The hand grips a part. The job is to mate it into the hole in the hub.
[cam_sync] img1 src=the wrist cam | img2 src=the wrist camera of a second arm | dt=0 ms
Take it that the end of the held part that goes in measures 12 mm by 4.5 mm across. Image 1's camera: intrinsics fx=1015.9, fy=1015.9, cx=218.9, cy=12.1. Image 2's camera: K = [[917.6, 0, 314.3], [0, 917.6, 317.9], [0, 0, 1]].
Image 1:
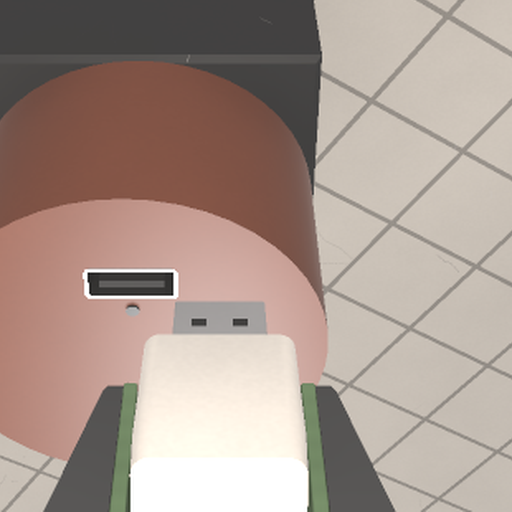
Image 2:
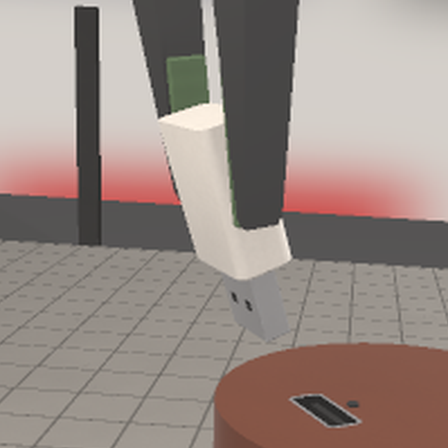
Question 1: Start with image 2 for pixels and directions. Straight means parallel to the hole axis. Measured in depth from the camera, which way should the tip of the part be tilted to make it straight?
Toward the camera
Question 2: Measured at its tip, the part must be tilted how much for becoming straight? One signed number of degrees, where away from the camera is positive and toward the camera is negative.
-9°
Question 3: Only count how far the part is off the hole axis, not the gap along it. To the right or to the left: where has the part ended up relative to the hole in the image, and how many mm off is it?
To the left, 10.6 mm
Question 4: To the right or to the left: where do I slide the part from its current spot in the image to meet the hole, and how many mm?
To the right, 10.6 mm
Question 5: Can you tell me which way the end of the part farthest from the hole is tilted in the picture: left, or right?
Left
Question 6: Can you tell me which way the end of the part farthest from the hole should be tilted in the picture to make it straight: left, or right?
Right
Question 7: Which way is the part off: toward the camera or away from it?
Away from the camera, 8.9 mm.
